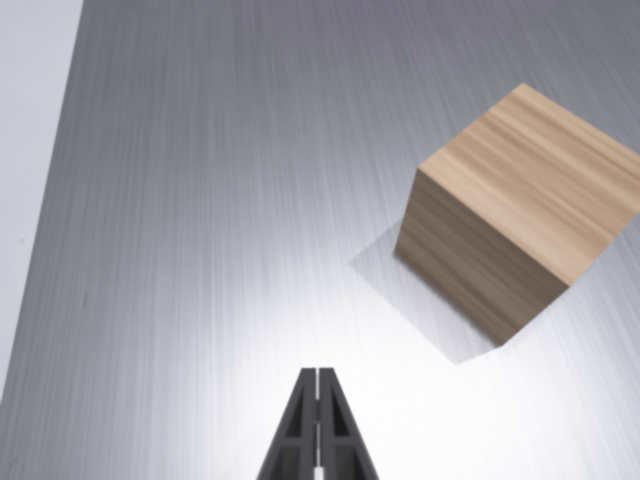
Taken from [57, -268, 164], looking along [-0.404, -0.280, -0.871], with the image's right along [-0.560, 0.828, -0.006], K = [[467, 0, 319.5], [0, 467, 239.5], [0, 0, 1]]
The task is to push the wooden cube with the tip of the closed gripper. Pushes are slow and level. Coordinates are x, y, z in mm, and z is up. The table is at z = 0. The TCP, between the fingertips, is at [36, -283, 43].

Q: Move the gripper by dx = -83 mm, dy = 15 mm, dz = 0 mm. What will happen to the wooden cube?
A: It slides, and turns clockwise by about 15° (seen from above).
